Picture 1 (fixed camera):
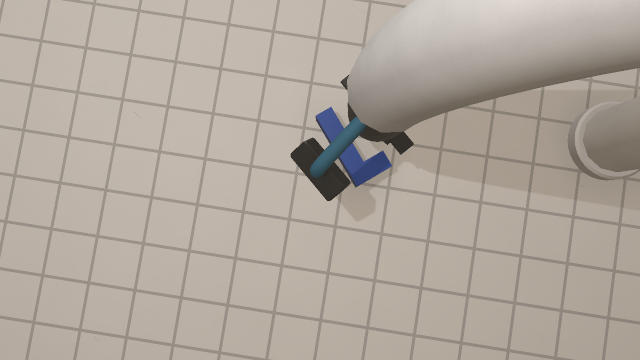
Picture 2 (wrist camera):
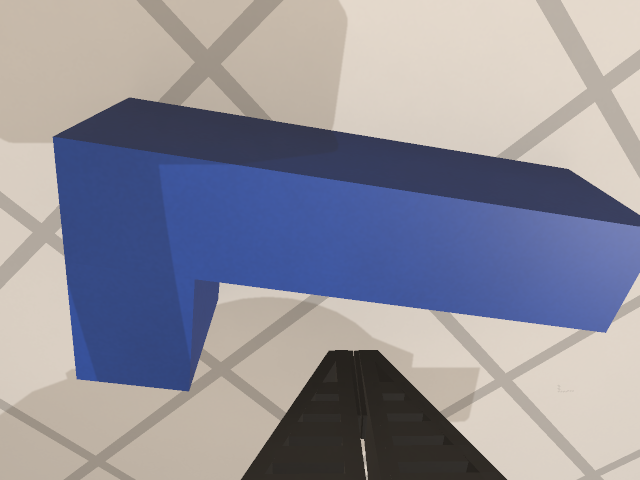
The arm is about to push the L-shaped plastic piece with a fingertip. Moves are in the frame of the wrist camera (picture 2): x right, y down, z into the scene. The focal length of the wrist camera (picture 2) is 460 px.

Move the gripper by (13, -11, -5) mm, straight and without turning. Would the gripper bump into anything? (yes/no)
no
